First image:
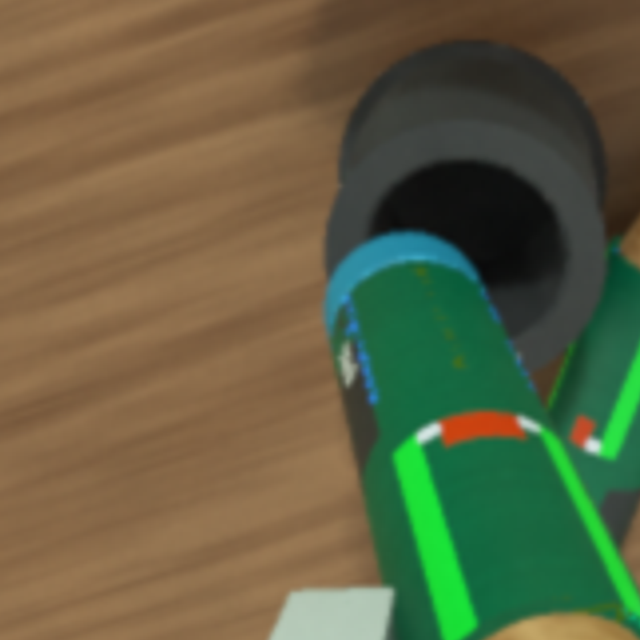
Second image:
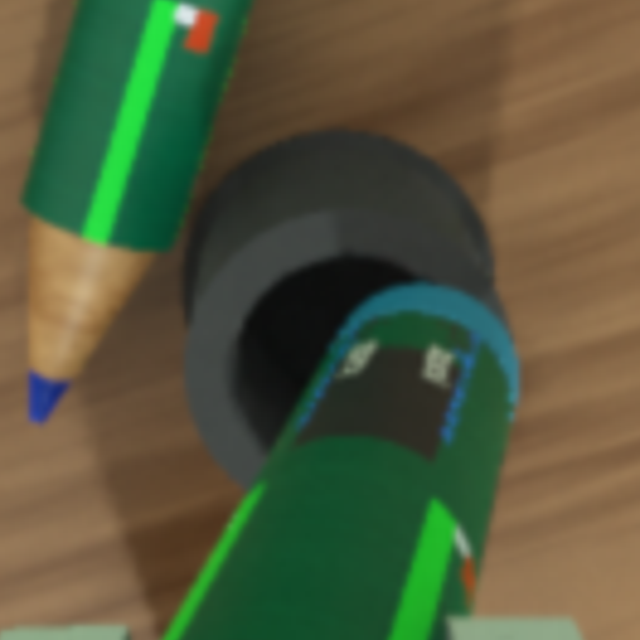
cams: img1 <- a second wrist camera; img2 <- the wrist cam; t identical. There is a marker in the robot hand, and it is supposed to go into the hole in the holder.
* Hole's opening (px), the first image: [465, 259]
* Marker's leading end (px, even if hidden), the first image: [403, 305]
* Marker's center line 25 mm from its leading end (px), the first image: [438, 403]
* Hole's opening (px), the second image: [350, 371]
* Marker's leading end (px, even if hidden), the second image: [426, 372]
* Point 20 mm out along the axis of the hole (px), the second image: [359, 443]
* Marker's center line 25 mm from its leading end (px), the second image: [387, 471]
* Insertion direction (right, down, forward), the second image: [-0.03, -0.31, 0.95]
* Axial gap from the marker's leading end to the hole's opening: 0.78 cm
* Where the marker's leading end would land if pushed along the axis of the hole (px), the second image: [419, 347]
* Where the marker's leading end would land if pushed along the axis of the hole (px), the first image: [408, 279]
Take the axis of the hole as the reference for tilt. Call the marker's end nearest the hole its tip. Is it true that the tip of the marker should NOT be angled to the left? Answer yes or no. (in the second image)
no
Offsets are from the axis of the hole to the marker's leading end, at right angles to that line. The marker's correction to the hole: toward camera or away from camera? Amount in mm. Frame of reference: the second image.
Away from camera, 1.0 mm.
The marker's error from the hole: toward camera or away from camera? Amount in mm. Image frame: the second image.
Toward camera, 1.0 mm.
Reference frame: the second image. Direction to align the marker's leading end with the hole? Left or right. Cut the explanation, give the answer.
Left
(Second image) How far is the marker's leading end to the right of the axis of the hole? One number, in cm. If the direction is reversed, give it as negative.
0.71
